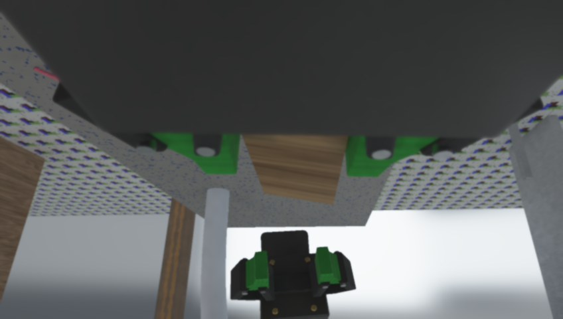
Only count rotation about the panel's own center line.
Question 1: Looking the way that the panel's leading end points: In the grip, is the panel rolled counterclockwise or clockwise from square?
Clockwise

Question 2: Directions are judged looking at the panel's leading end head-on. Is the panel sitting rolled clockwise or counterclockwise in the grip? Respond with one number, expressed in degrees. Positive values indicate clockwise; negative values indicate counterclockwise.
-10

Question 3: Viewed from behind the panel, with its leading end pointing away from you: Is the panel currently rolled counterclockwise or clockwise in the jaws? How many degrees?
Clockwise, 10°
